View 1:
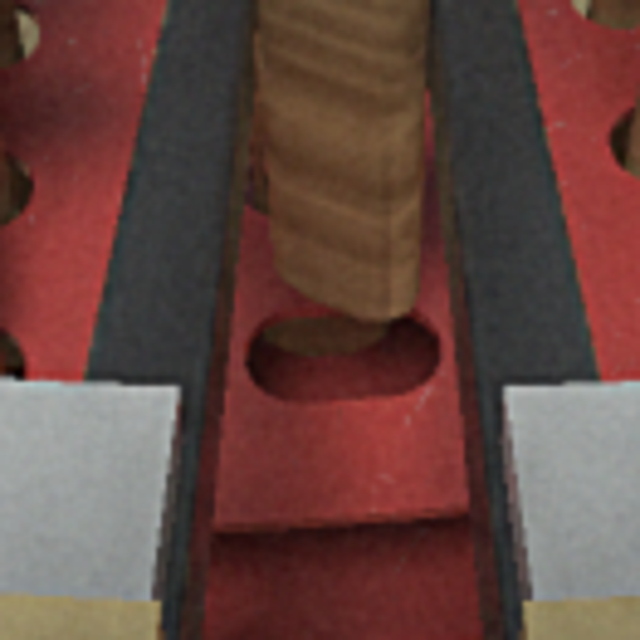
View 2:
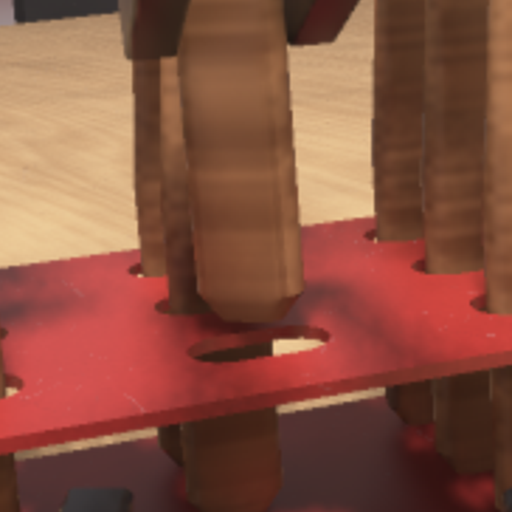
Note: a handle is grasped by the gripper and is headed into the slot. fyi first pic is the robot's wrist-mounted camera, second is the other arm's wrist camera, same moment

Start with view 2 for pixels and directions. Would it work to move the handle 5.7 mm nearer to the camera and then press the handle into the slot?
Not yet. Turn the handle 31.9 degrees anticlockwise, as seen from its rear end. Then make that move, and guide it straight in.
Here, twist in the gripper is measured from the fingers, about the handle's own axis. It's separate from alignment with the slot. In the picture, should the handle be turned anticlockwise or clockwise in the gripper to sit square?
anticlockwise
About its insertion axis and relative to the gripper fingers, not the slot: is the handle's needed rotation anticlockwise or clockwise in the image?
anticlockwise
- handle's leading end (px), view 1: (346,295)
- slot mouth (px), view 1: (343,351)
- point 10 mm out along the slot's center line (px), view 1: (343,298)
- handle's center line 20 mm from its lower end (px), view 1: (344,183)
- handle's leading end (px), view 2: (253,316)
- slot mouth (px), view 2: (259,343)
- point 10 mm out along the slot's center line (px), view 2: (253,272)
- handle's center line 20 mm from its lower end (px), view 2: (241,177)
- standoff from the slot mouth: 2.1 mm
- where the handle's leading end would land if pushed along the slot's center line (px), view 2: (254,331)
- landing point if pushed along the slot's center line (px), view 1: (346,306)
